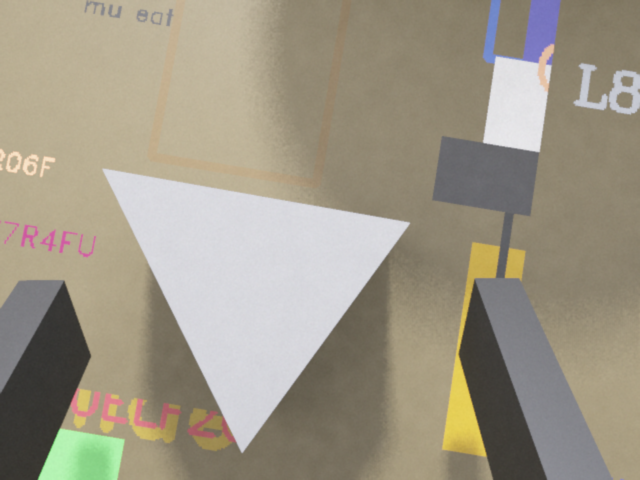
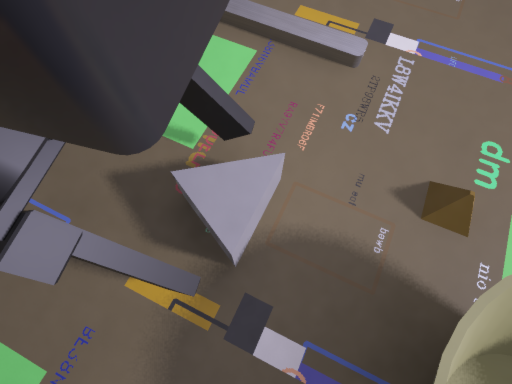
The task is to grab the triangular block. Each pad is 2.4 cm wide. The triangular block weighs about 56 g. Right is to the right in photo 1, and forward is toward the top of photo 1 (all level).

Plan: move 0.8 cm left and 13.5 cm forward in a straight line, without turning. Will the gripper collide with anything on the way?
Yes.
